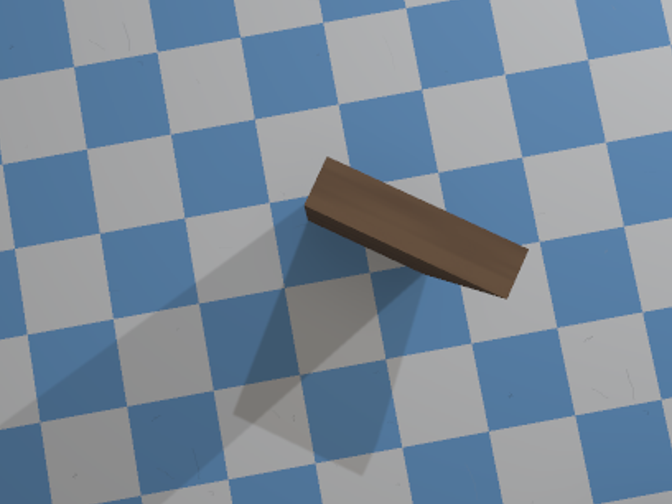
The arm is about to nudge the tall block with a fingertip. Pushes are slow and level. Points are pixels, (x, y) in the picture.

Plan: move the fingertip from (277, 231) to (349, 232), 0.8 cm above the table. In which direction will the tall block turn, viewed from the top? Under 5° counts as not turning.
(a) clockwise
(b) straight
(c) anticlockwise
a
